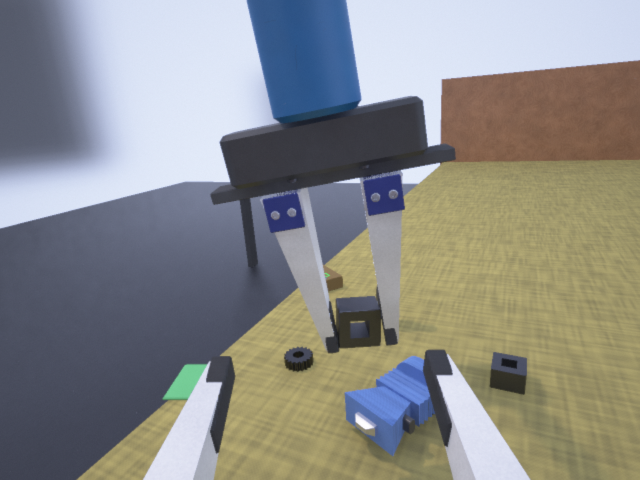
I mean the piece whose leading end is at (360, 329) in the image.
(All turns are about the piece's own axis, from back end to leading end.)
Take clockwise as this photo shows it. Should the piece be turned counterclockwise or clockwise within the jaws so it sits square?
counterclockwise

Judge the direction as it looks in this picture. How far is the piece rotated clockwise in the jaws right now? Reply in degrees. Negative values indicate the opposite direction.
+10

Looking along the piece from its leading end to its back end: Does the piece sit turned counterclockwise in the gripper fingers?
no

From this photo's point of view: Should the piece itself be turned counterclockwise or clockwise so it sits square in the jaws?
counterclockwise
